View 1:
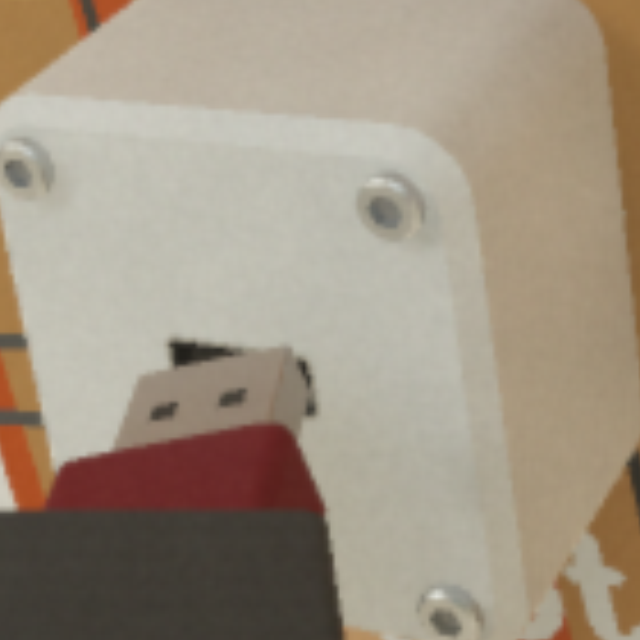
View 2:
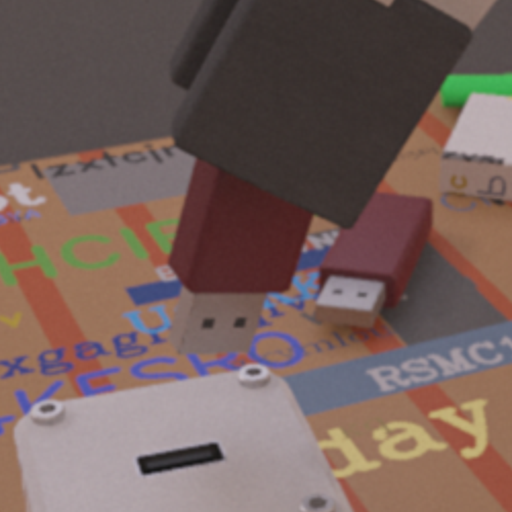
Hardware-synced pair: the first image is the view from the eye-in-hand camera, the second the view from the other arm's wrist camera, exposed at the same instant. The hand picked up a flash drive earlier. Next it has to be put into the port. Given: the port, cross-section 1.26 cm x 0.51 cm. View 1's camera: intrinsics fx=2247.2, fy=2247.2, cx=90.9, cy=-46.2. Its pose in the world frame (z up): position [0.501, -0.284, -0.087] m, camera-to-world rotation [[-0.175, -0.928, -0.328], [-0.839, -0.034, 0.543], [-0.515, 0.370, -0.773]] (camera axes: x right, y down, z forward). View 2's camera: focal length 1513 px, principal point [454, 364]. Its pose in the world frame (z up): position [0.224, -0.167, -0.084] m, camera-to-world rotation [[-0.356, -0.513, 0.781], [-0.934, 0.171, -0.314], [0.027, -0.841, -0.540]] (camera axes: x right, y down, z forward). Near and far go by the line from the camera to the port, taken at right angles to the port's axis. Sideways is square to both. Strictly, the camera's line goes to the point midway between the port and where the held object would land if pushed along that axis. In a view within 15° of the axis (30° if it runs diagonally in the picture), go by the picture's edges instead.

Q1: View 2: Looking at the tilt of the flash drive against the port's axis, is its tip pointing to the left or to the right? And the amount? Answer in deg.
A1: 17.4° left
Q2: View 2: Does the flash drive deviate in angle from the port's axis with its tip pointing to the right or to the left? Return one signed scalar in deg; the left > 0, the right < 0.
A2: 17.4
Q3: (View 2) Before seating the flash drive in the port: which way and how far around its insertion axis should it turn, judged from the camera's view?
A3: clockwise 11.0°
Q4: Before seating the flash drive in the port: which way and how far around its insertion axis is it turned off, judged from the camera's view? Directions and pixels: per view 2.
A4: counterclockwise 11.0°
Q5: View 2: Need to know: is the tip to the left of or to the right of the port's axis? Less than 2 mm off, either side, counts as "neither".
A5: Right
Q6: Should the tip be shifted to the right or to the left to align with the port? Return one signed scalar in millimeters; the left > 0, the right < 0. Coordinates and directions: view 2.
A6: 6
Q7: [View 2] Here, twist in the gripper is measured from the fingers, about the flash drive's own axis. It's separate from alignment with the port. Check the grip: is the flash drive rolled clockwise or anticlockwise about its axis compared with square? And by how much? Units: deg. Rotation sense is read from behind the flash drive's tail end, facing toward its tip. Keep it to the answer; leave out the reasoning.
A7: 22.5° anticlockwise
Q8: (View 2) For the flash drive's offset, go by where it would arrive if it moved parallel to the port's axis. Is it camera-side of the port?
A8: No.
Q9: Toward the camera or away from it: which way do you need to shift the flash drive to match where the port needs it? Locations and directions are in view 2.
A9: Toward
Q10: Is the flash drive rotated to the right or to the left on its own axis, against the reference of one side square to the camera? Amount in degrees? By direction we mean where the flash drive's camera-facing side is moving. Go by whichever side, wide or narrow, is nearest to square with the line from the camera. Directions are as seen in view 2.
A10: 32.6° right
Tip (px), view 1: [224, 383]
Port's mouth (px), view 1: [241, 377]
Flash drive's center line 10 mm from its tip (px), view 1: [197, 469]
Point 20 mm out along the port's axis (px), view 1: [115, 518]
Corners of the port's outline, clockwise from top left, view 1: [168, 339], [307, 360], [316, 416], [179, 394]
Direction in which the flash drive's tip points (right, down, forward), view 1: [0.24, -0.42, 0.87]
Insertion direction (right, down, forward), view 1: [0.52, -0.37, 0.77]
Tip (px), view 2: [208, 346]
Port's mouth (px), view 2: [180, 458]
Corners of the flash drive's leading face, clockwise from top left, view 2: [166, 338], [237, 337], [249, 353], [178, 356]
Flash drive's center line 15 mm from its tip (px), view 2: [233, 261]
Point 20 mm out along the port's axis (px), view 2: [170, 345]
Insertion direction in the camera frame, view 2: [-0.03, 0.84, 0.54]
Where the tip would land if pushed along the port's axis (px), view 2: [213, 419]
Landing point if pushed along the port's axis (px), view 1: [305, 293]
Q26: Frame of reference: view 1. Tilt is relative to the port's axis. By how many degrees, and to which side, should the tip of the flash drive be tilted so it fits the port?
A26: 14.9° to the right
